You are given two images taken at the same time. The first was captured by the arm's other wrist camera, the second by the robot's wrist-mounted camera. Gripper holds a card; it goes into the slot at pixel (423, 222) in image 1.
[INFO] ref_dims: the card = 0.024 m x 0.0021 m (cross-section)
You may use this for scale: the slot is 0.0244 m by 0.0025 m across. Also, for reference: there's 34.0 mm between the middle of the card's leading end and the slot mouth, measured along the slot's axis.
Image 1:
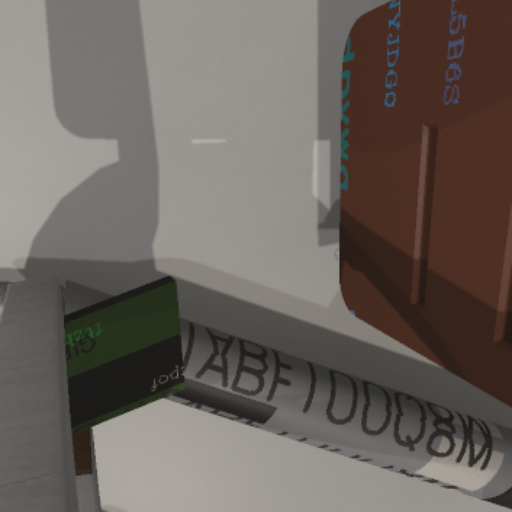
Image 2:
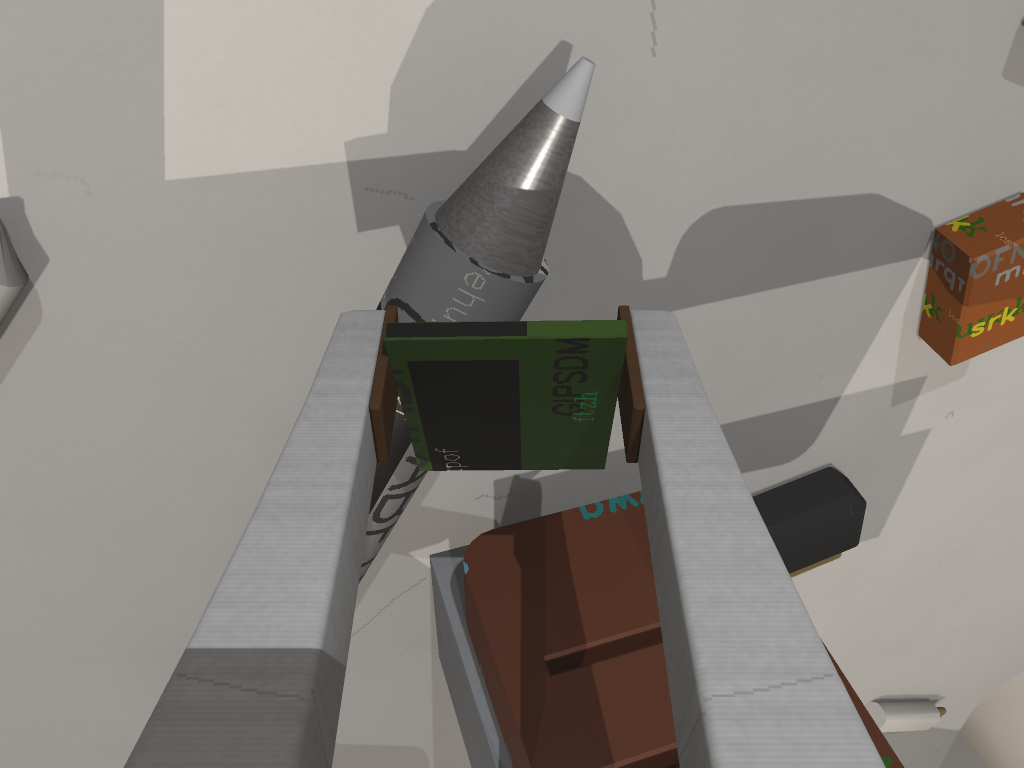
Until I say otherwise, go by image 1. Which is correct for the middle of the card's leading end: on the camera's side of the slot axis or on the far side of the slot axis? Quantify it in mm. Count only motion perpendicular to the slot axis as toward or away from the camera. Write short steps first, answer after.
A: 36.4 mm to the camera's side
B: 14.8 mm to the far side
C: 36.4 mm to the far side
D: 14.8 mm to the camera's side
Image 1: leading end at [178, 335], slot at [423, 222]
Image 2: leading end at [511, 463], slot at [624, 643]
Let g be the gap along the axis, d the offset away from image 1's camera, and s the offset downward in image 1
s ≈ 10.9 mm
In image 1 it looks 36.6 mm out along the axis: 0.87 g + 0.49 d - 0.03 s = 36.6
In image 2 it looks -18.3 mm across the axis (right is positive): -0.75 d - 0.66 s = -18.3
Solving: g = 34.1 mm, d = 14.8 mm
Answer: B
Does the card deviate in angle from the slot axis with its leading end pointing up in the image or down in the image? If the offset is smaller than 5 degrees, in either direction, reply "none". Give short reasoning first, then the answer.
Leading end at [178, 335]
20 mm back along its center line: [75, 376]
If it were straight, that would be at [68, 354]
The difference has a component of 21.1 px down in the image
At about 5.62 px/mm, that's 21.1 / 5.62 = 3.8 mm
Its tail end leans asin(3.8 / 20) = 11° that way, so its leading end points up in the image
Answer: Up
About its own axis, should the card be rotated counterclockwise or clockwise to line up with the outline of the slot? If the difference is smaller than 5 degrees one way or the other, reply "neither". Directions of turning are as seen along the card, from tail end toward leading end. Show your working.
Across its leading end, its midline runs from [173, 277] to [183, 385]
Matched to the slot, that would run from [163, 271] to [192, 394]
So it's rolled about 18° clockwise
Answer: Counterclockwise
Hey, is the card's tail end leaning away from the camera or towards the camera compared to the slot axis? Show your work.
If it were straight, the card would be seen about 83° from end-on
It's seen about 70° from end-on
Its tail end leans 83 - 70 = 13° towards the camera, so its leading end points away from the camera
Answer: Towards
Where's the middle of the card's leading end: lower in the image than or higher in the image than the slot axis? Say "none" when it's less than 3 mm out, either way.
Lower
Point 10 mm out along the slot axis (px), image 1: [350, 235]
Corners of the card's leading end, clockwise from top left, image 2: [420, 456], [603, 455], [604, 469], [419, 471]
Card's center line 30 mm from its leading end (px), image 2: [506, 339]
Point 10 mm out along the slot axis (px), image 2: [630, 607]
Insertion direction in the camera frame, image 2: [-0.01, 0.73, 0.69]
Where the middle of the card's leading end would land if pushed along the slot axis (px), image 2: [509, 607]
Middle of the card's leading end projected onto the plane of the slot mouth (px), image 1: [378, 302]
